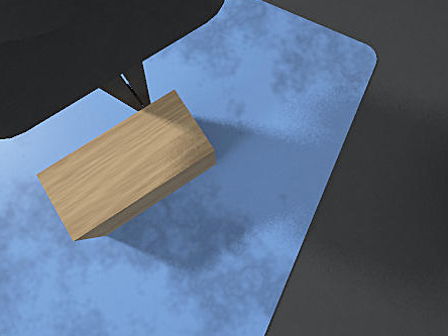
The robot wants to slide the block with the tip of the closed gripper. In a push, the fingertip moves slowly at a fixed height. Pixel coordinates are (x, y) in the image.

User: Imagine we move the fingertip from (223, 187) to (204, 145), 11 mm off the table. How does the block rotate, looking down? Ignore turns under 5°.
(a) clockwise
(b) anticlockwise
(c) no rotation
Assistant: b
